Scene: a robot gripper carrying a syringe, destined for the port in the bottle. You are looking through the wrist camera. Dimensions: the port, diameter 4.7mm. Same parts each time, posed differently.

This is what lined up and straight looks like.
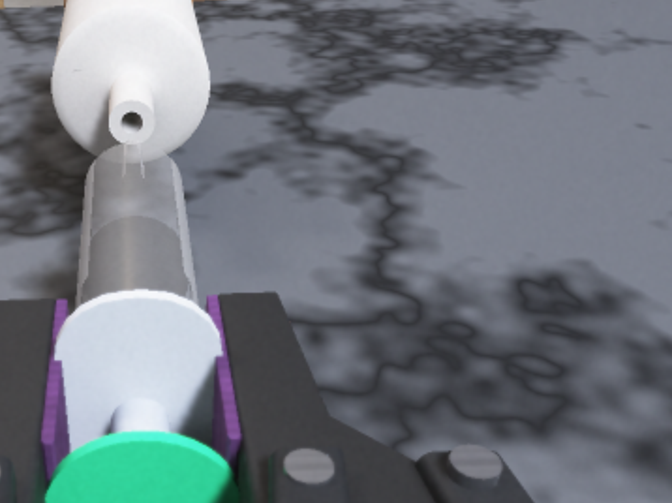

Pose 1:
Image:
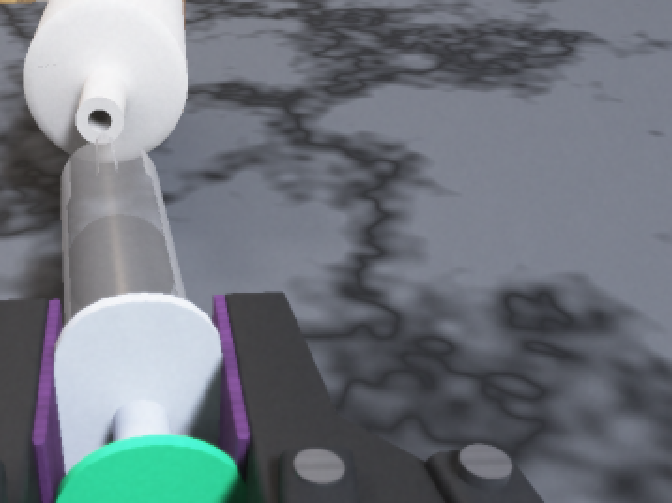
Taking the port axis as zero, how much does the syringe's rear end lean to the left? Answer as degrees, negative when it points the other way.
-6
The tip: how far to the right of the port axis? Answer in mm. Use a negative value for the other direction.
1.4
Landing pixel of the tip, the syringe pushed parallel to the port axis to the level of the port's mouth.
[105, 130]

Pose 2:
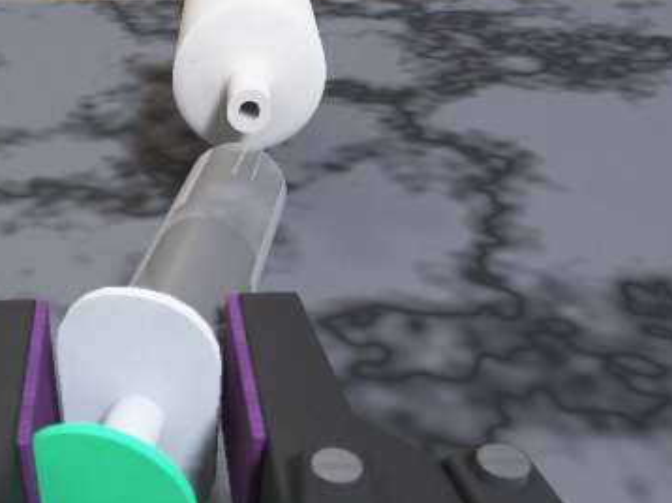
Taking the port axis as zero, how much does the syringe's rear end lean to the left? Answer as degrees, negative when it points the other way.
11
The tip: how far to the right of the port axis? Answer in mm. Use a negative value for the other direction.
0.8
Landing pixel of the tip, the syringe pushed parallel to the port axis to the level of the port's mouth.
[252, 101]

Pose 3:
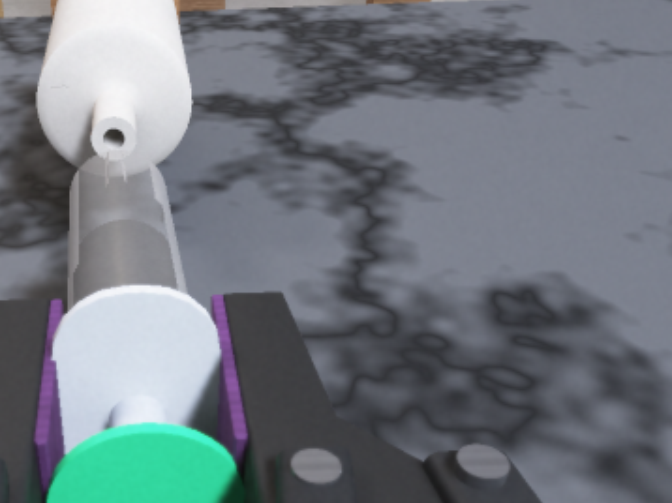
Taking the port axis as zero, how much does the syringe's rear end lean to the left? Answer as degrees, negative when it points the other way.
-2
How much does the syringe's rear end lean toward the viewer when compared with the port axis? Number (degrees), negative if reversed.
2
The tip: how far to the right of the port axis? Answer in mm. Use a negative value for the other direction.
0.2
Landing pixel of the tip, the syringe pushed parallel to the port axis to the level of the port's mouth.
[114, 129]

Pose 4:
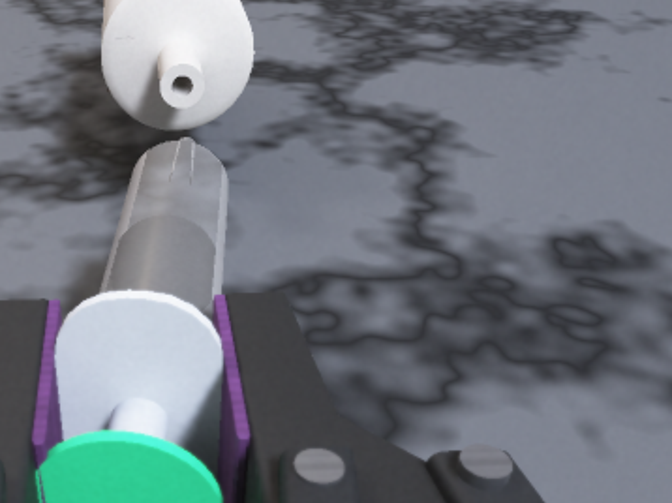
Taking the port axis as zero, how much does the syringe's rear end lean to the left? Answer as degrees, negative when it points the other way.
7
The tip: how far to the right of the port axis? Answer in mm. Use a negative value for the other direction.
-1.1
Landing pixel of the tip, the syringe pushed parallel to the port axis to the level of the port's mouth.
[179, 100]

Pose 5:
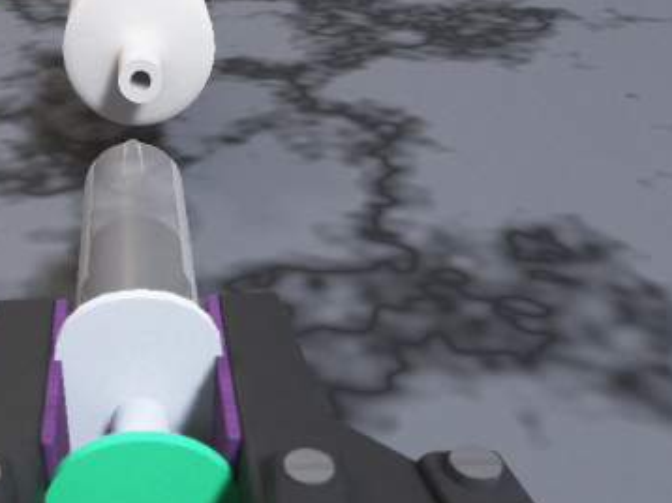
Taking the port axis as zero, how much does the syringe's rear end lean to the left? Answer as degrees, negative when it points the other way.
0
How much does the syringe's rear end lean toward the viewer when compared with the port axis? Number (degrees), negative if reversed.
0
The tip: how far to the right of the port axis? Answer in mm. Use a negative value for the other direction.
-2.2
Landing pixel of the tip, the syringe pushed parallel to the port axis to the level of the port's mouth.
[131, 98]

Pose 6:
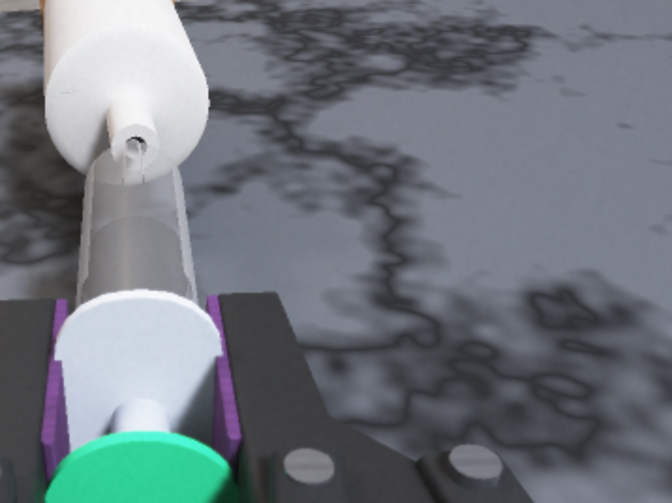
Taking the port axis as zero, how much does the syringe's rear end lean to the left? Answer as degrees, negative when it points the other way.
4
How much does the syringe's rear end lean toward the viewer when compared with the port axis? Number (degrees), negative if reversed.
1
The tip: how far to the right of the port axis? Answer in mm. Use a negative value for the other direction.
-0.6
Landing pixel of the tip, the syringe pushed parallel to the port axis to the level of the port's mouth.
[131, 142]

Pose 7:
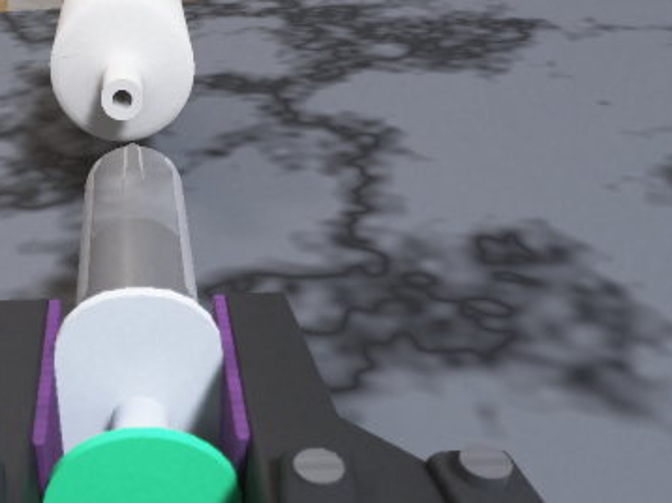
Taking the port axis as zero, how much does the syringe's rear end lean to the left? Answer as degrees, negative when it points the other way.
0
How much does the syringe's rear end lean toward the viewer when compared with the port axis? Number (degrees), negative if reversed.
0
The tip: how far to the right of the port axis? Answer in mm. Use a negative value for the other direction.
2.1
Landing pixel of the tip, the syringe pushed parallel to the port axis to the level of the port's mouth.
[131, 93]
